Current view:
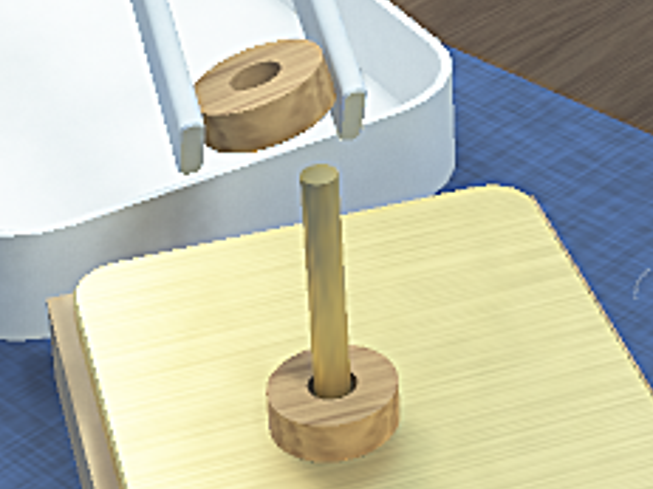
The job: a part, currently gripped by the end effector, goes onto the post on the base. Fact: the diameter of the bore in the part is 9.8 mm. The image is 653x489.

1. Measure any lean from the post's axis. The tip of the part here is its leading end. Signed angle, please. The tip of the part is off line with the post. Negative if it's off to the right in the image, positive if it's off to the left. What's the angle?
-15°

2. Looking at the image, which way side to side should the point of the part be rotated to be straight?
Left

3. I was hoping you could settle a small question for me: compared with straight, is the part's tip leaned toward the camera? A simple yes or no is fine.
Yes

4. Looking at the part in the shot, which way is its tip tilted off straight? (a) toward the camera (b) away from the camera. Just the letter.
a

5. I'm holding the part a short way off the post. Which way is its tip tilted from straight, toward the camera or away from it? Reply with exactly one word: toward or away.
toward

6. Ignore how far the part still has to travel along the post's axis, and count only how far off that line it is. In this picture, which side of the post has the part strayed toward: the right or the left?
It has strayed toward the left.

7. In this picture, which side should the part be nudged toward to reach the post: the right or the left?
It should be nudged toward the right.

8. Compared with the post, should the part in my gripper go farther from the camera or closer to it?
It should go farther from the camera.

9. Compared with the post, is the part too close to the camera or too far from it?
Too close
